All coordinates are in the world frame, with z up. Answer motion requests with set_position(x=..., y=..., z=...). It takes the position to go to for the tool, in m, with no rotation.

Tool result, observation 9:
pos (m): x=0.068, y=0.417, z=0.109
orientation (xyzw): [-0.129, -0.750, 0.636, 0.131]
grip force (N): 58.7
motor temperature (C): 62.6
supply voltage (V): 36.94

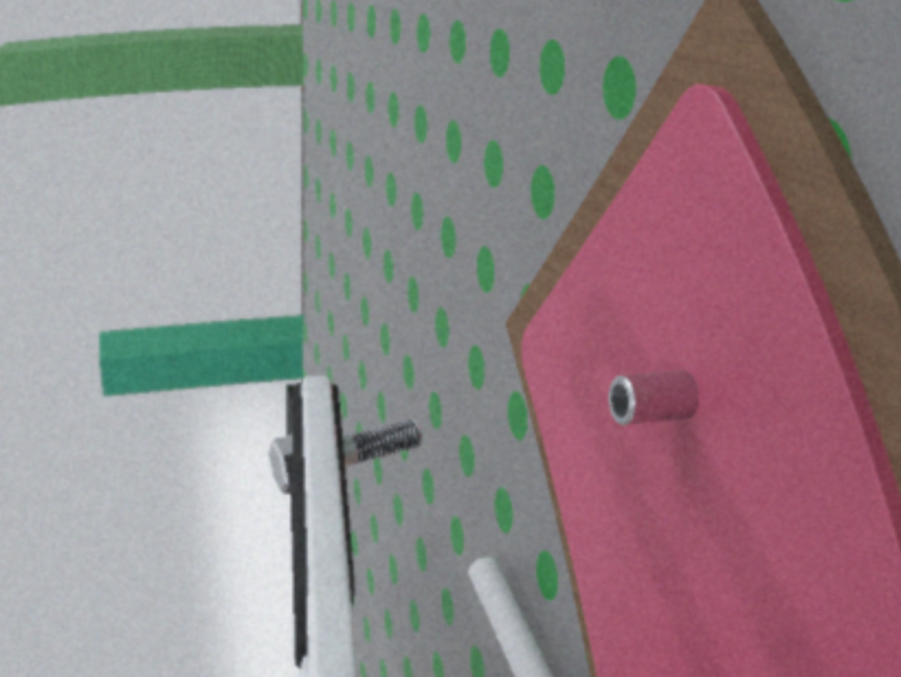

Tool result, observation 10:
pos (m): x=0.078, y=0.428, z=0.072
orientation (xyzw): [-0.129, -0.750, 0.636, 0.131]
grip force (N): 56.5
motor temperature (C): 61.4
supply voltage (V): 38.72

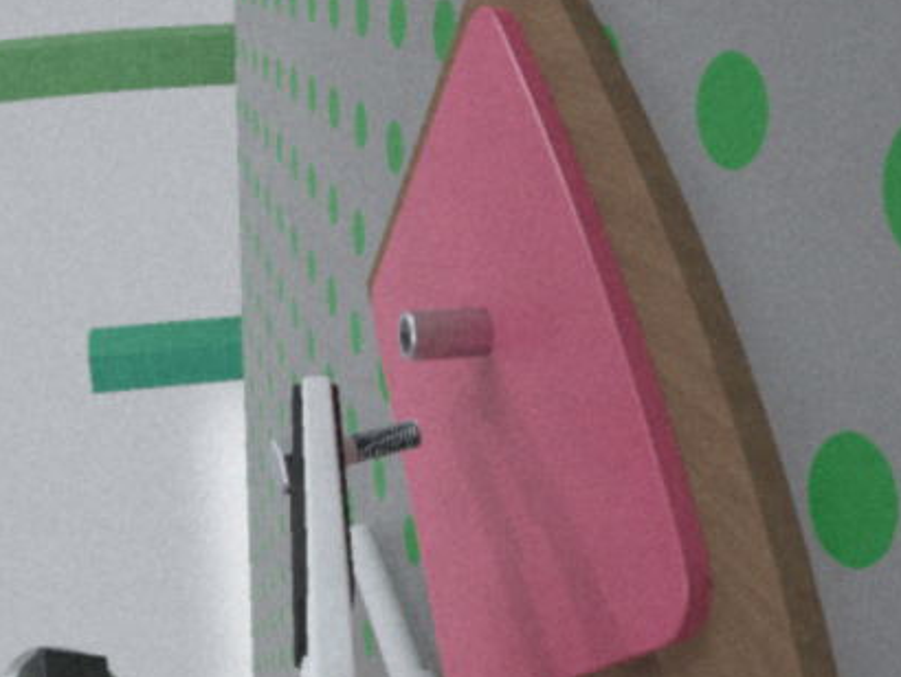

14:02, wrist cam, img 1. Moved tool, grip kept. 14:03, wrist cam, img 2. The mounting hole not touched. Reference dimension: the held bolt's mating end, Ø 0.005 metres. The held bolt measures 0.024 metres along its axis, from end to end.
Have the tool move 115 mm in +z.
set_position(x=0.078, y=0.428, z=0.187)

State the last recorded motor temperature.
61.4 C

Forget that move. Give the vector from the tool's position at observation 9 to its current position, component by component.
x=0.010, y=0.011, z=-0.037

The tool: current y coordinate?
0.428 m
